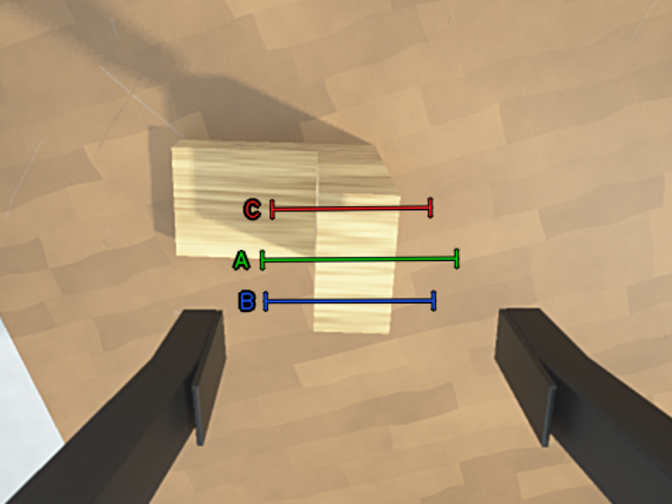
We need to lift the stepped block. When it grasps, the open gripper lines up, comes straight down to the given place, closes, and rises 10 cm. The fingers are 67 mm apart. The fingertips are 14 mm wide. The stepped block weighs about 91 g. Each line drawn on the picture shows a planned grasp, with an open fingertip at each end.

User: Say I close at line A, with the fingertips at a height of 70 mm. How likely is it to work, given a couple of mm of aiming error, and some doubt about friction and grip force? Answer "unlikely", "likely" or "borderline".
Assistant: likely
